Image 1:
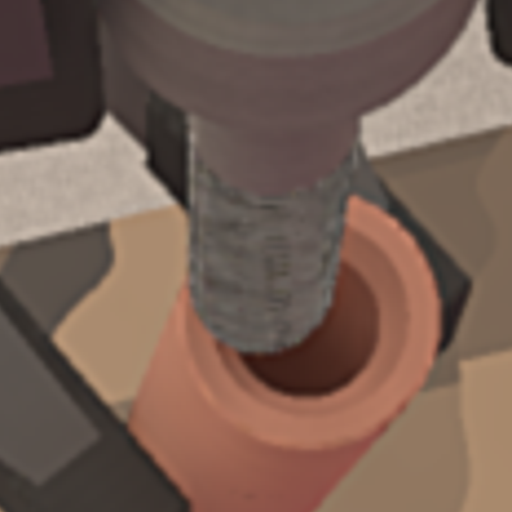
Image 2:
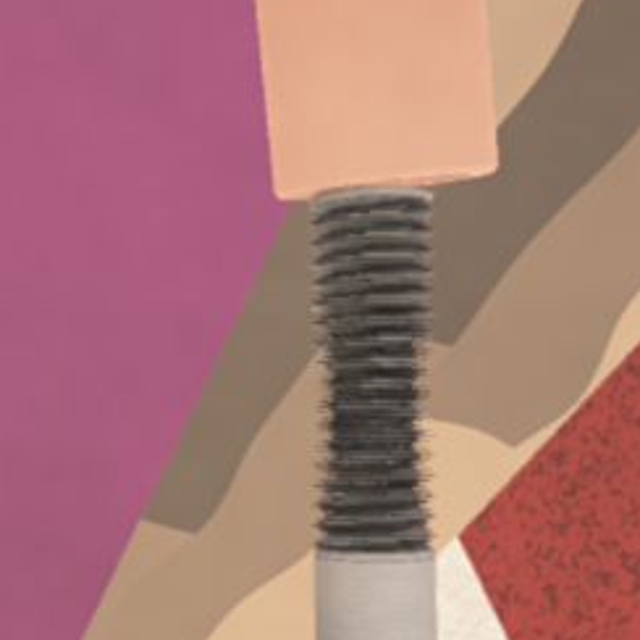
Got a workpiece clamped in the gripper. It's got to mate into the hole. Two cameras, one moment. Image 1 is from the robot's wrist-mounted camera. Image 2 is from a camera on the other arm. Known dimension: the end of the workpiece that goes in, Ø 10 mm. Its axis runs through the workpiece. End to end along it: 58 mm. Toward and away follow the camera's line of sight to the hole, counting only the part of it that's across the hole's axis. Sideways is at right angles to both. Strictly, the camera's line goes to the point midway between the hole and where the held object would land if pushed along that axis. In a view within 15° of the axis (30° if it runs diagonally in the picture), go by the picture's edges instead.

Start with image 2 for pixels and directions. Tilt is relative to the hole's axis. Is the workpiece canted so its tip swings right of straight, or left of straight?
Right
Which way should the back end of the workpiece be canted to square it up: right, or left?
It should be canted right.
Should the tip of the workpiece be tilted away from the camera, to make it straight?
No
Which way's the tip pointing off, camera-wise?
Away from the camera.
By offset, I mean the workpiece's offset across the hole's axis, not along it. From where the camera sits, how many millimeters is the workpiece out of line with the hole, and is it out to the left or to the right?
1.2 mm, to the left
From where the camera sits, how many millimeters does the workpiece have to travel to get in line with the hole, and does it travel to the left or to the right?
1.2 mm, to the right
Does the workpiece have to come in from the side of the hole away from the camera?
No
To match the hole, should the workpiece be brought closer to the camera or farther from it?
Farther
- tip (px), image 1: (260, 284)
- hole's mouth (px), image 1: (310, 317)
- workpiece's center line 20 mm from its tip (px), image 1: (270, 170)
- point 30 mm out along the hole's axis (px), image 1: (410, 155)
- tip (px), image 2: (370, 194)
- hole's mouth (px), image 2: (384, 185)
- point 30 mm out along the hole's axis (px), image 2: (417, 542)
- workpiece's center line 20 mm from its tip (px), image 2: (373, 444)
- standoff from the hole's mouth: 0.7 mm
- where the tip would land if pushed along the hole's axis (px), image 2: (369, 185)
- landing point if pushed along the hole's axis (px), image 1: (259, 288)
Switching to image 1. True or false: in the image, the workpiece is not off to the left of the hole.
False
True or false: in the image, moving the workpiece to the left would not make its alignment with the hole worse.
False
